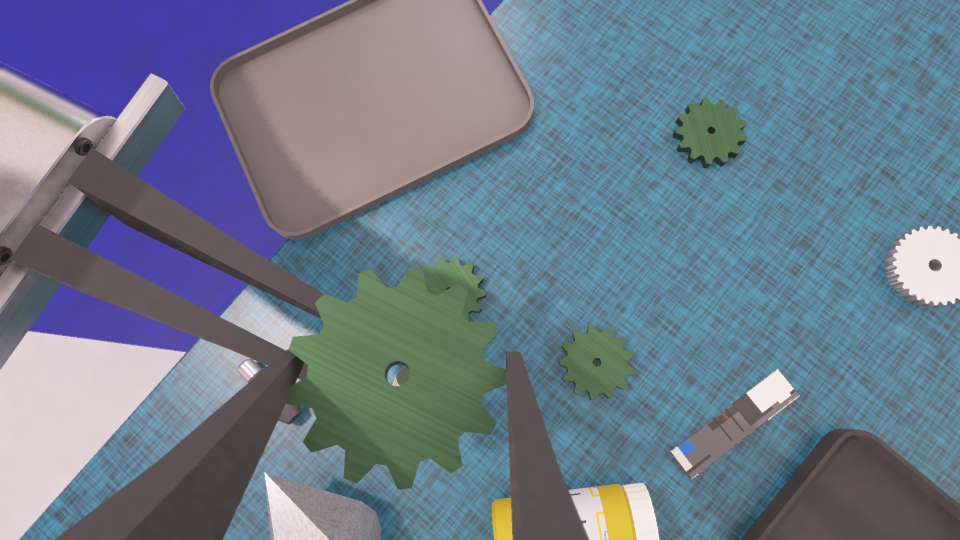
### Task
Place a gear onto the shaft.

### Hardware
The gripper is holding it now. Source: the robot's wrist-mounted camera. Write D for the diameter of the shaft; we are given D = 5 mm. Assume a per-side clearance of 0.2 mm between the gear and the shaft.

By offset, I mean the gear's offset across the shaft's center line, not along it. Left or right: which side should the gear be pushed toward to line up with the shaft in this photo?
right
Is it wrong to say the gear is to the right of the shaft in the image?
Yes
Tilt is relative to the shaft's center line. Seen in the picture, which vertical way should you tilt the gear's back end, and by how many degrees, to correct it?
Up, 4.4°
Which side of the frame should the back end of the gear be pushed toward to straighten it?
Left
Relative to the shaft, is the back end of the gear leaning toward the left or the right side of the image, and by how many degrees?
Toward the right side, 4.8 degrees
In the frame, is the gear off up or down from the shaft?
down
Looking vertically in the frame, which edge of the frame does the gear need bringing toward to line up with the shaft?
The top edge
